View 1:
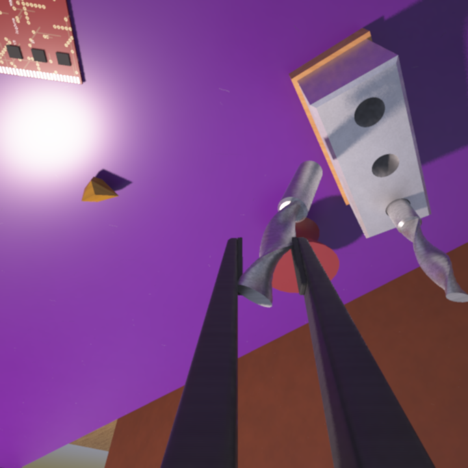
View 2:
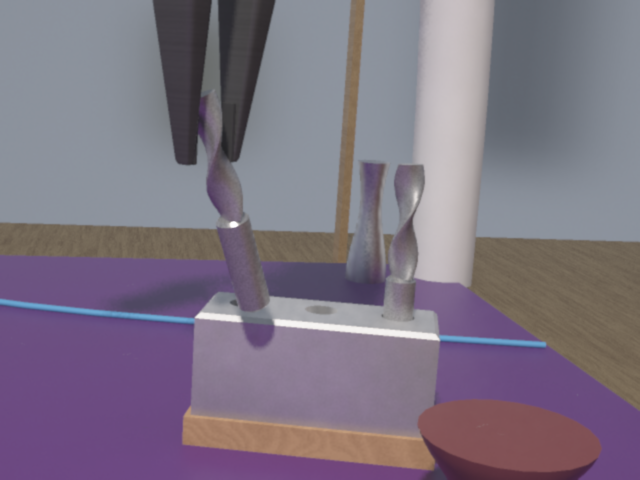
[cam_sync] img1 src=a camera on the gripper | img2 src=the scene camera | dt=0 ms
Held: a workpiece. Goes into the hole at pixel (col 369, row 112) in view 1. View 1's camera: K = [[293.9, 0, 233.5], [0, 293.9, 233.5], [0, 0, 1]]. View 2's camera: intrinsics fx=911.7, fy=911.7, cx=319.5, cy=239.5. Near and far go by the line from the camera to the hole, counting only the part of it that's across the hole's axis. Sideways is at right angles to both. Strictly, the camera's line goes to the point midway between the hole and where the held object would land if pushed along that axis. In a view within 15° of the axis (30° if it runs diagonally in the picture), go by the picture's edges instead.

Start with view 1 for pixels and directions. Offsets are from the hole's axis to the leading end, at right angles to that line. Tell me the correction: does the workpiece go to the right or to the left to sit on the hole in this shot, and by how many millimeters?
To the right, 36.8 millimeters
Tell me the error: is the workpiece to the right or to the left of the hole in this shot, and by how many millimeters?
To the left, 36.8 millimeters
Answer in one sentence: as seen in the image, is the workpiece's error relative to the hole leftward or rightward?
Its error is leftward.
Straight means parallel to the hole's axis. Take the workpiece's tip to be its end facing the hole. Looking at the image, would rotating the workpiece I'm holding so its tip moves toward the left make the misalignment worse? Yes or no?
No
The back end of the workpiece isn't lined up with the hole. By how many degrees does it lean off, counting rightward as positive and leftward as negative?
-16°
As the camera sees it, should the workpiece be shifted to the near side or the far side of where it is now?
the near side
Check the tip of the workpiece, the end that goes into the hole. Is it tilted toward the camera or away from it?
Away from it
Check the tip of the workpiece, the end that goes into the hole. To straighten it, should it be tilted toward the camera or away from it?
Toward the camera
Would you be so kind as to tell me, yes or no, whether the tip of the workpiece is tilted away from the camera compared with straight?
Yes
